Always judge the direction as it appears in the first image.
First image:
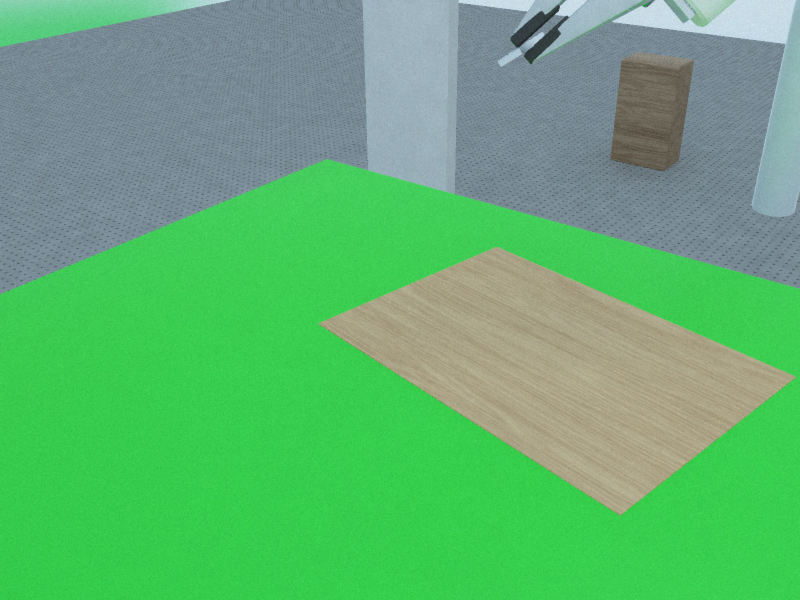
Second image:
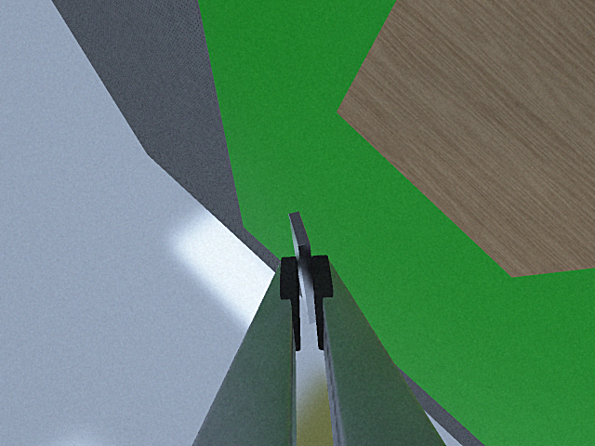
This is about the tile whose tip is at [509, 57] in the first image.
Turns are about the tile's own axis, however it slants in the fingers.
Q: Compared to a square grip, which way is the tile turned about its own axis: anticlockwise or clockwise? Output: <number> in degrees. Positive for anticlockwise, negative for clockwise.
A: -12
